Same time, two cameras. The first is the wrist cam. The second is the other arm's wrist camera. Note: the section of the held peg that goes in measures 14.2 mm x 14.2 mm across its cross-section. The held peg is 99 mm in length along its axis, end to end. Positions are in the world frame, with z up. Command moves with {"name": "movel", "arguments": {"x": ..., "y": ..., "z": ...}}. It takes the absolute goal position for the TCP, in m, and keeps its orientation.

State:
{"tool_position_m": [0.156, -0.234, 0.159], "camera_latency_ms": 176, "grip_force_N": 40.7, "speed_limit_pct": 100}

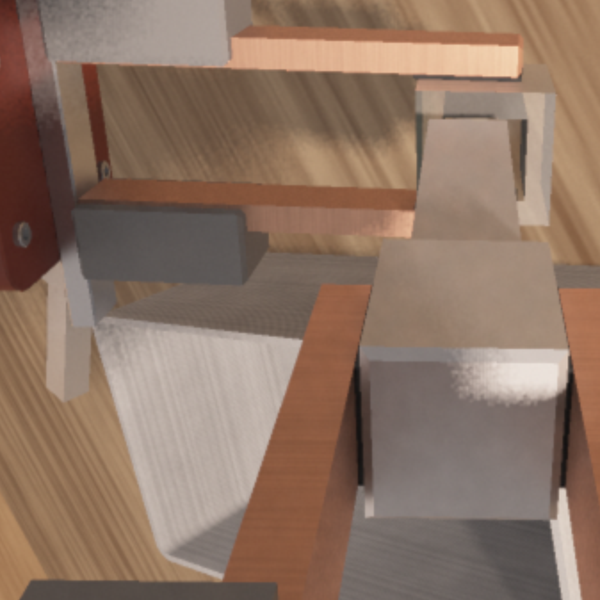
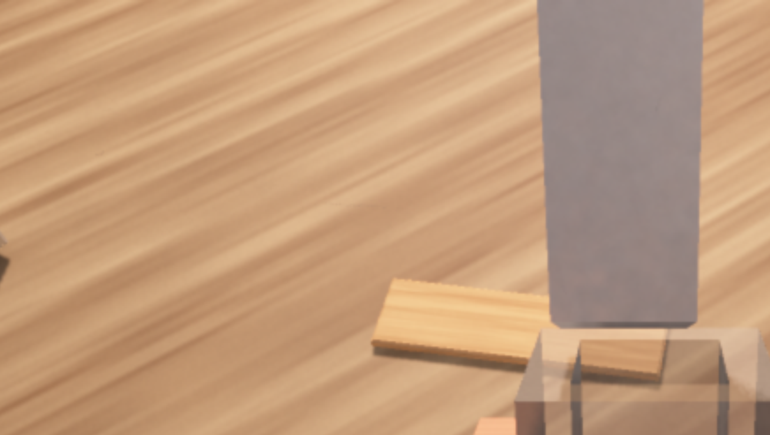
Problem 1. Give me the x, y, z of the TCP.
[0.156, -0.234, 0.159]
